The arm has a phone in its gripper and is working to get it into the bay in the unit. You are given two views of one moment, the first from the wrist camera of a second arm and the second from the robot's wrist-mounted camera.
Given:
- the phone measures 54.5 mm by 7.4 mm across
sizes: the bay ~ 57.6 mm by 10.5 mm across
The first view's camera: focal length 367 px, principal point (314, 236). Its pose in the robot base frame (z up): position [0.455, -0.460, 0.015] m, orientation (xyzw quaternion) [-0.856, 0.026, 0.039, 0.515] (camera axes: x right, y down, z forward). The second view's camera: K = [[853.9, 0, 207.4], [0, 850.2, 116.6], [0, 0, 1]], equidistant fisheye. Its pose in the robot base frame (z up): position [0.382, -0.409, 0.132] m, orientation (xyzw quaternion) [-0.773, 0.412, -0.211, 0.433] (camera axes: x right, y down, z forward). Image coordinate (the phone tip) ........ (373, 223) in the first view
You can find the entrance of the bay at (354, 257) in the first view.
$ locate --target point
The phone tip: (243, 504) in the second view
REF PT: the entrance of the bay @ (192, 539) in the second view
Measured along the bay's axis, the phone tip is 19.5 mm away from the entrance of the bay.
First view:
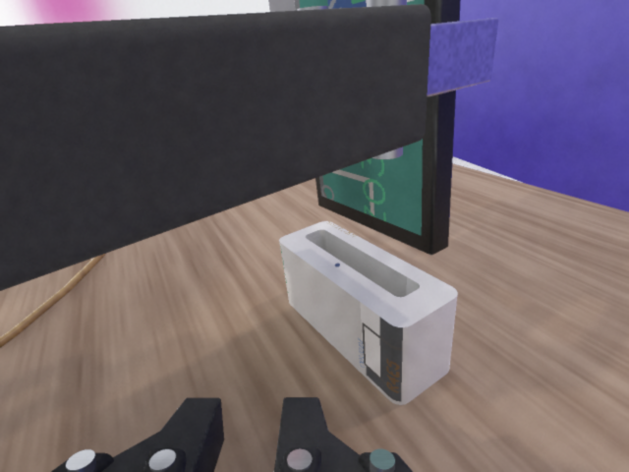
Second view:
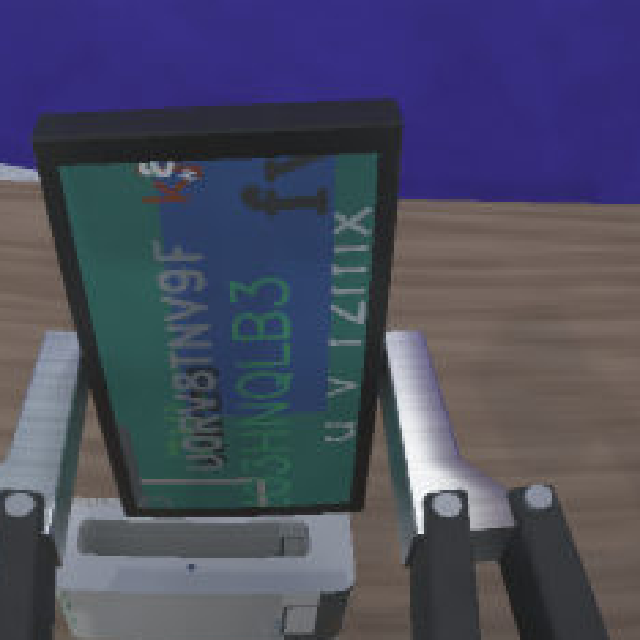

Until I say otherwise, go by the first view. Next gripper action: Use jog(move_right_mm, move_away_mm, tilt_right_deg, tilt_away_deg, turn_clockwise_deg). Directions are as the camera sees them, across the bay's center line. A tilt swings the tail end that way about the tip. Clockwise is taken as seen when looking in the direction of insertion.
jog(-6.9, 10.5, 1, -2, 0)

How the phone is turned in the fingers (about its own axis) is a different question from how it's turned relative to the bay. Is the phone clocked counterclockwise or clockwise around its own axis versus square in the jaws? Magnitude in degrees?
0 degrees
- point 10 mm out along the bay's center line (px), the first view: (353, 234)
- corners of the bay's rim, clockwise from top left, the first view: (302, 236), (322, 228), (423, 286), (399, 299)
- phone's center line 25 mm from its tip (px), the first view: (369, 147)
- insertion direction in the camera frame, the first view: [0.09, 0.88, 0.47]
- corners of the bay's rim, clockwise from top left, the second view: (79, 518), (308, 520), (310, 556), (75, 553)
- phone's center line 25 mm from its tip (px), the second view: (239, 443)
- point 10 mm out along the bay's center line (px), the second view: (190, 520)
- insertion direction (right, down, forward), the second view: [0.03, 0.84, 0.54]
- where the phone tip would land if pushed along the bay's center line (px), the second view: (243, 544)
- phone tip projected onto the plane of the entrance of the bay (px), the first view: (374, 272)
